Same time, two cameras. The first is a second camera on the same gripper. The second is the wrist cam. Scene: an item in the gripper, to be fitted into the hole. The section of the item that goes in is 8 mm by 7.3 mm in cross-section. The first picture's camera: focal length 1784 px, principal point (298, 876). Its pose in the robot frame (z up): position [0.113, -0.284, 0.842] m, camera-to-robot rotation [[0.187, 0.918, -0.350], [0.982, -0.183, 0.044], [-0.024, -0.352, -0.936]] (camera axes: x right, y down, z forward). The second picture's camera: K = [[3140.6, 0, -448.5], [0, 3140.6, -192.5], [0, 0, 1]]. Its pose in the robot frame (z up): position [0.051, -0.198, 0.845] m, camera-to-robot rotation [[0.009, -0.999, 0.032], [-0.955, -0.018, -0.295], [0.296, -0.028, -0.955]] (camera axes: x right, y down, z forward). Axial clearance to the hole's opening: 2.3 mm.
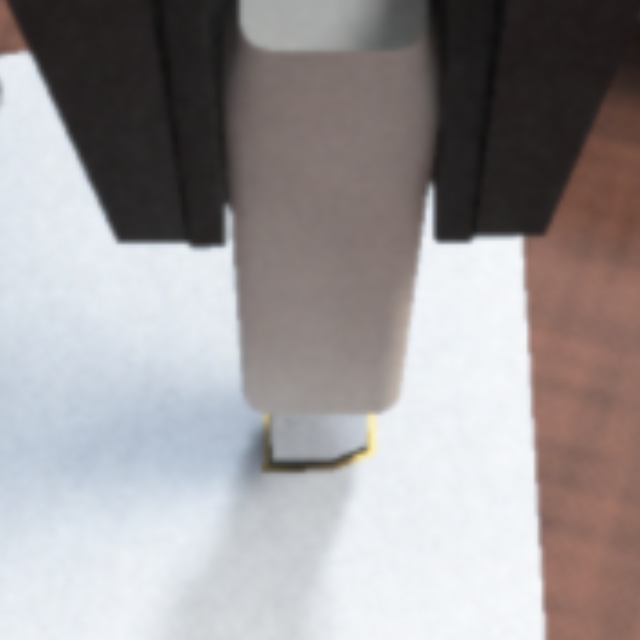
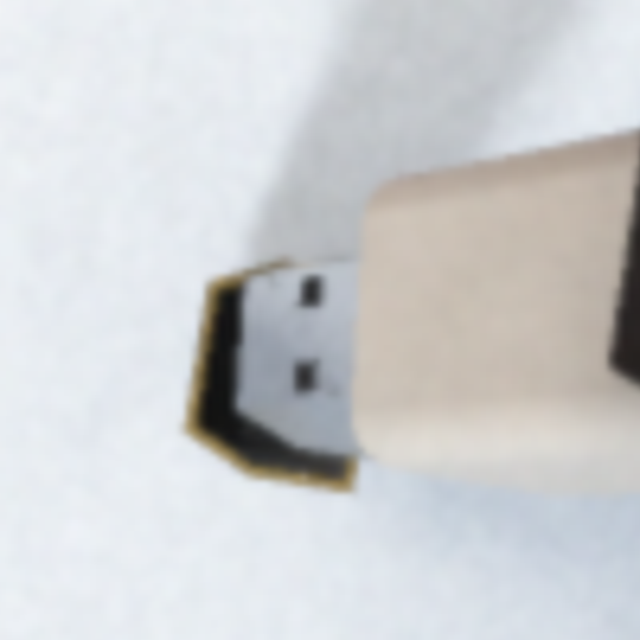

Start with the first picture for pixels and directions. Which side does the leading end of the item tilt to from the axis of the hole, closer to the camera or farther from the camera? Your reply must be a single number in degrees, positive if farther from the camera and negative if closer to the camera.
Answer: 11
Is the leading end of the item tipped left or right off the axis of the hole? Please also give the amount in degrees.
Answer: 1° left
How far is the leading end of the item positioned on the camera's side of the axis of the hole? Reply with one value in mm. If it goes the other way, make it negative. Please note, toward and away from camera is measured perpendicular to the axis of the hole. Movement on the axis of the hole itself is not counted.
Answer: 1.0
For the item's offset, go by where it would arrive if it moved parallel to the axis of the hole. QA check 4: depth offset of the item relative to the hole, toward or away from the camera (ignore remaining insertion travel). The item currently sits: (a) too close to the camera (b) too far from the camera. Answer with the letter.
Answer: a
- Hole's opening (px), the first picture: (319, 419)
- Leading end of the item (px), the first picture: (319, 413)
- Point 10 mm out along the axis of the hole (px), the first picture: (317, 339)
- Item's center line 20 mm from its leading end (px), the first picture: (323, 287)
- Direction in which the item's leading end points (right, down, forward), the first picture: [0.00, 0.16, 0.99]
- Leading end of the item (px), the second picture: (313, 356)
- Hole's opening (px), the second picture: (283, 371)
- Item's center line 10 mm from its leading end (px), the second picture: (445, 340)
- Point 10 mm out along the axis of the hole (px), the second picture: (410, 406)
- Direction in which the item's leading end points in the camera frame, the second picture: [-0.30, 0.22, 0.93]
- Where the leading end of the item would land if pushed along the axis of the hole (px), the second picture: (286, 349)
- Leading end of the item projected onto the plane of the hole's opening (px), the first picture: (319, 430)
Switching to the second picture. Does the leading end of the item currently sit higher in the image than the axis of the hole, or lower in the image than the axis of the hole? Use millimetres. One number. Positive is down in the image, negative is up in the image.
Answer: -1.0
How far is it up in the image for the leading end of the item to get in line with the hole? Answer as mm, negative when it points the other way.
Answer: -1.0
